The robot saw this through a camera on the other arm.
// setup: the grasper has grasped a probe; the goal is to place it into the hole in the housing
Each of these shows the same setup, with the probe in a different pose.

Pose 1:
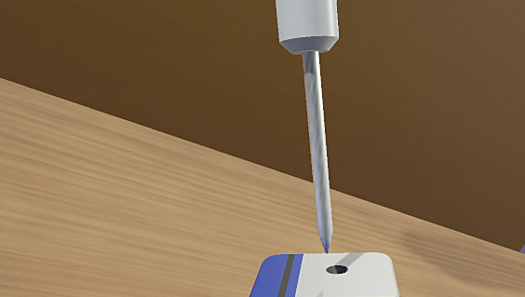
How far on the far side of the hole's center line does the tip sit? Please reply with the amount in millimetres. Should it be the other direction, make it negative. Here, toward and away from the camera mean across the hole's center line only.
-2.4
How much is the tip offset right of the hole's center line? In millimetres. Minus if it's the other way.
-1.9
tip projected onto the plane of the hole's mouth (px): (327, 274)
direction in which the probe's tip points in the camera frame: [0.08, 0.98, 0.20]

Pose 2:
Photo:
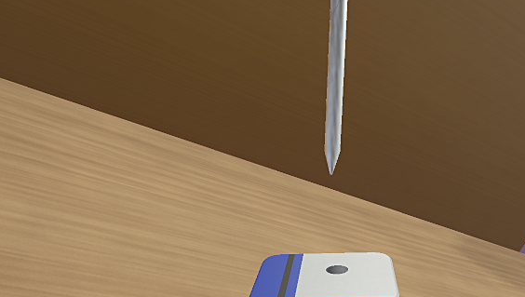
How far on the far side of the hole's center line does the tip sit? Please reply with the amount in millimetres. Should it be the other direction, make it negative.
1.3
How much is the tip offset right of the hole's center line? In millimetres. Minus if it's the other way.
-0.6
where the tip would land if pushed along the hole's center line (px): (334, 267)
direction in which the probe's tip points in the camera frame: [-0.05, 0.96, 0.26]

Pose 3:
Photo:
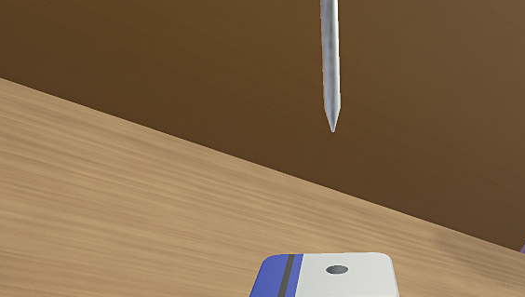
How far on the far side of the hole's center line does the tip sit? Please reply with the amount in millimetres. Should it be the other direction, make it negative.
0.0
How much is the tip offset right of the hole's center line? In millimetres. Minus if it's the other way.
0.0
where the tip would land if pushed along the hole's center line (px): (337, 269)
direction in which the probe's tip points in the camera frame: [0.03, 0.95, 0.30]
